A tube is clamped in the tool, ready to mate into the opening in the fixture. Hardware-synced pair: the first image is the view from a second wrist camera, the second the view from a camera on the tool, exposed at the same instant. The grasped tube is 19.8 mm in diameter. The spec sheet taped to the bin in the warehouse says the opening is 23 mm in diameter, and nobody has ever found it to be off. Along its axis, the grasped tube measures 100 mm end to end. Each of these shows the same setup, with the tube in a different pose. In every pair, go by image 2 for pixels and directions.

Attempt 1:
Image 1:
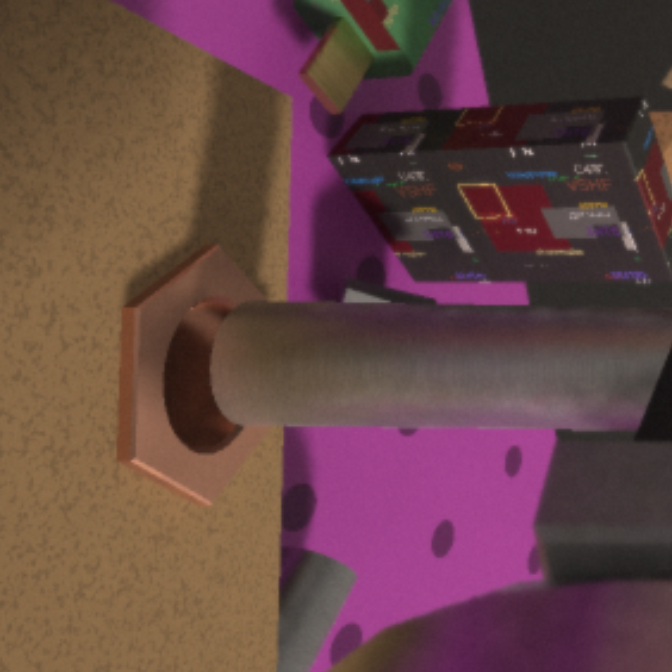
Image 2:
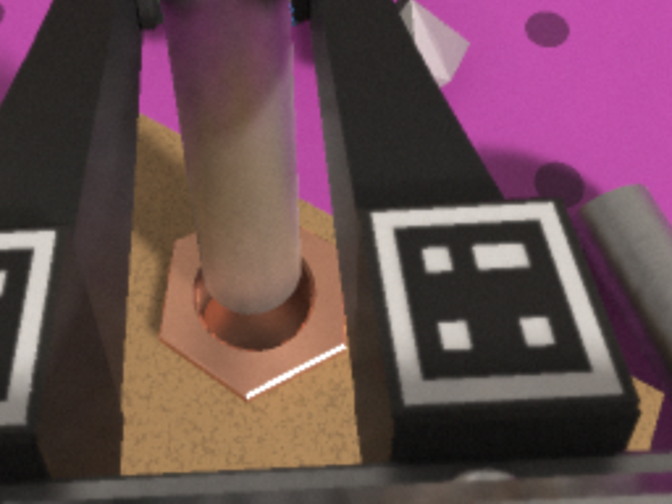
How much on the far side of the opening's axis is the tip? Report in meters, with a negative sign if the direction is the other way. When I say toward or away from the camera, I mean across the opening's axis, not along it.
0.0026
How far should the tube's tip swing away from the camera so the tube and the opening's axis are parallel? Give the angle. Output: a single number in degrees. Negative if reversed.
-2.0
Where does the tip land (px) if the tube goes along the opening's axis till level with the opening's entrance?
(252, 277)

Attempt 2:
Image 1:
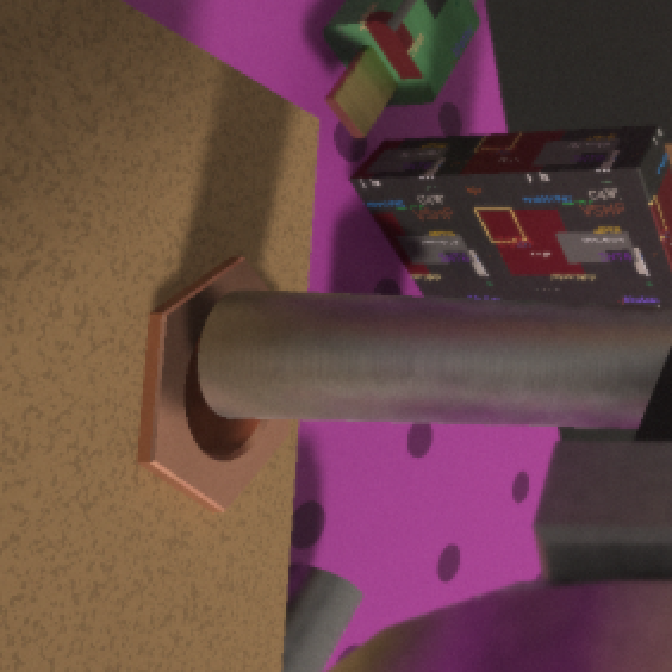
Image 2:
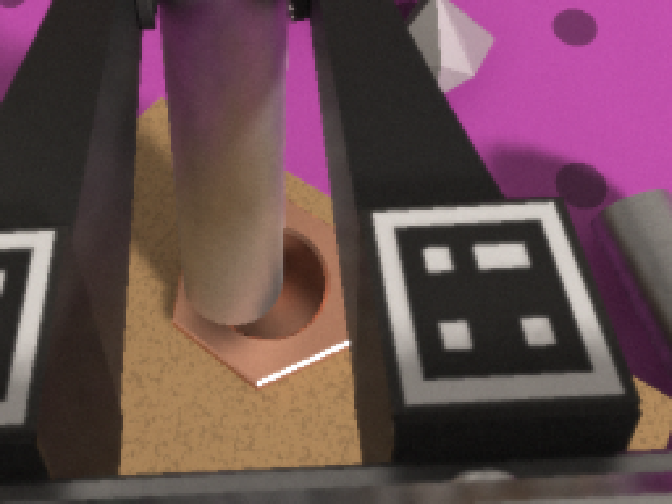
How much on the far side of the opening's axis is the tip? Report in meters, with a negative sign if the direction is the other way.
-0.0008
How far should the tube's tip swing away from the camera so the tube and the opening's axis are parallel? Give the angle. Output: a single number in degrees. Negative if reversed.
0.8
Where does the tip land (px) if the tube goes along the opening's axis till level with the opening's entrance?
(233, 284)
